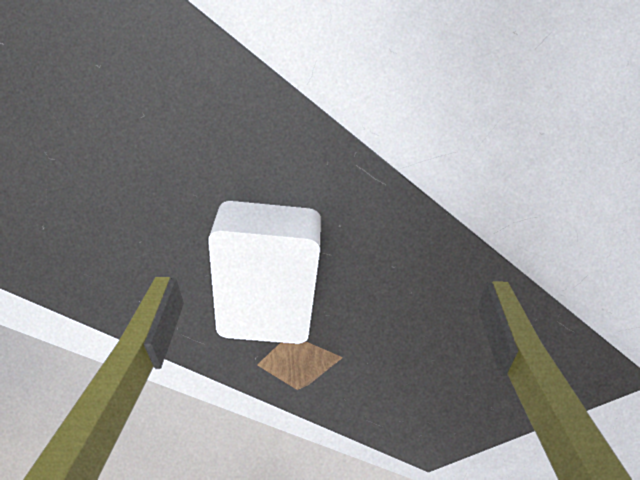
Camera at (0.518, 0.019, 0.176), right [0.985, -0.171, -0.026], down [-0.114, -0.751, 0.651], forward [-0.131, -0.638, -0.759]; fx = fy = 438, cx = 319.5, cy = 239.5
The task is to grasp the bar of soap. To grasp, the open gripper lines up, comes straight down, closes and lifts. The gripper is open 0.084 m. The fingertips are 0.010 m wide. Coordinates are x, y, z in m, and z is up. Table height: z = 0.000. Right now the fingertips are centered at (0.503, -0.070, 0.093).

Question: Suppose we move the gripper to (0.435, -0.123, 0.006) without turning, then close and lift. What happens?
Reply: A finger hits the bar of soap on the way in.
